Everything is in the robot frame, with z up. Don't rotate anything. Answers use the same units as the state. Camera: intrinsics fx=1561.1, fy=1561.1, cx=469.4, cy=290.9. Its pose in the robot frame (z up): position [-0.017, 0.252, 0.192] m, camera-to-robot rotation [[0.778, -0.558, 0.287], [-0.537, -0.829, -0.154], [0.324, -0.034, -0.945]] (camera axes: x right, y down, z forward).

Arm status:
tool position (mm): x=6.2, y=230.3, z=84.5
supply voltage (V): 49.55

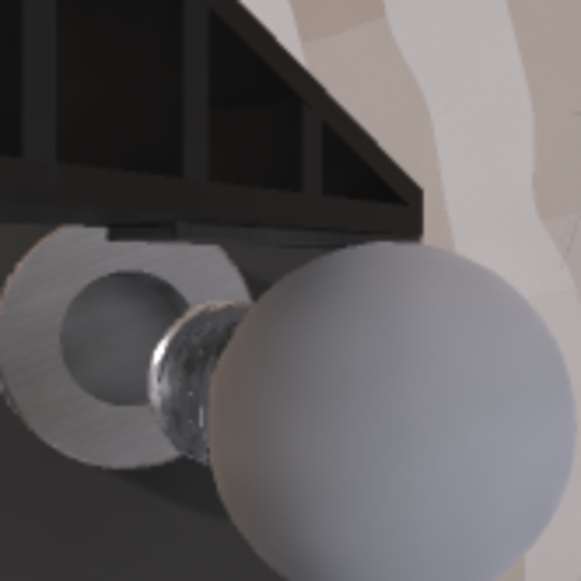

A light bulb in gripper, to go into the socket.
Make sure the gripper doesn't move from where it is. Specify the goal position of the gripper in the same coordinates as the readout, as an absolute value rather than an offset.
x=6.2, y=230.3, z=84.5
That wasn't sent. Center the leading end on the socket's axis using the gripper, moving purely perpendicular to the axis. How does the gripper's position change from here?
x=-0.1, y=4.6, z=0.0
